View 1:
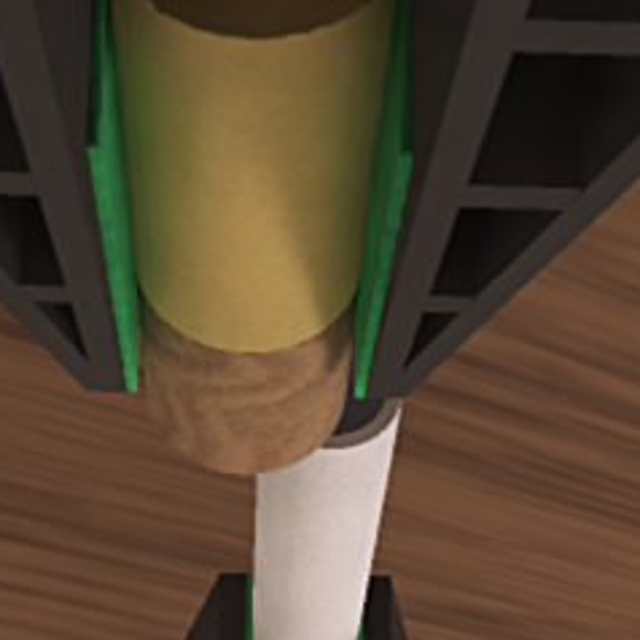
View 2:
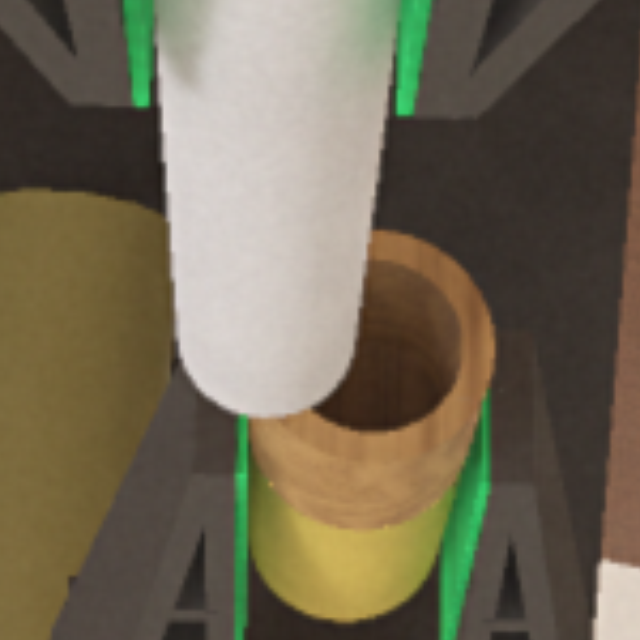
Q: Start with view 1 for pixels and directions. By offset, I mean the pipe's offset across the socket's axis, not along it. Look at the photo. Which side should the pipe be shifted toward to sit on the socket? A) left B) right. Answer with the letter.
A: A
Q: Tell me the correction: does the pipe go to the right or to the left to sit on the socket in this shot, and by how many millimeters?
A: To the left, 8.3 millimeters
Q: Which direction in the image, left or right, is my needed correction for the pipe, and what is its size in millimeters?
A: Left, 8.3 mm
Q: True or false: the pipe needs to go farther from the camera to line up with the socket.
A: False
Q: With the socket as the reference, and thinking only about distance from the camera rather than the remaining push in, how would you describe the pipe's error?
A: Further from the camera than the target
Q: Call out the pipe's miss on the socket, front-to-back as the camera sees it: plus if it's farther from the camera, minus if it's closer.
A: +1.0 mm
